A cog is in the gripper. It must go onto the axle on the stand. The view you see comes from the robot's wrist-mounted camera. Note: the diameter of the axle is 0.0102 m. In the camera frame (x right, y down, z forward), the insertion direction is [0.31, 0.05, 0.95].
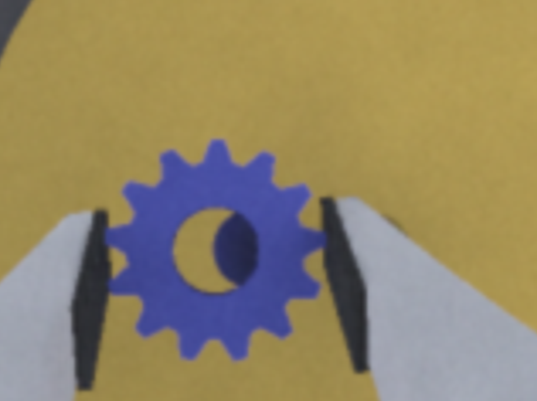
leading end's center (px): (215, 250)
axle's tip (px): (249, 248)
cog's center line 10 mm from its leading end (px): (215, 250)
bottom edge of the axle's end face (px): (249, 288)
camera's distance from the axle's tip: 20.7 cm
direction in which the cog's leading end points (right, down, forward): [-0.07, 0.05, 1.00]
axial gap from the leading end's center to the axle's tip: 6.1 mm
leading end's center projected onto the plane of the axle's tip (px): (233, 249)
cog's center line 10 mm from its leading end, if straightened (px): (184, 251)
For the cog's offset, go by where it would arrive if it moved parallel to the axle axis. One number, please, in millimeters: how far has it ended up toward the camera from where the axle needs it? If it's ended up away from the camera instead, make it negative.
-2.1 mm
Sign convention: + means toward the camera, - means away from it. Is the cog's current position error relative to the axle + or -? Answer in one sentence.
The error is -.
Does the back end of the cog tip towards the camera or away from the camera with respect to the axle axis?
towards
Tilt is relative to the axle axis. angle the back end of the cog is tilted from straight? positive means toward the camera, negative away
+22°
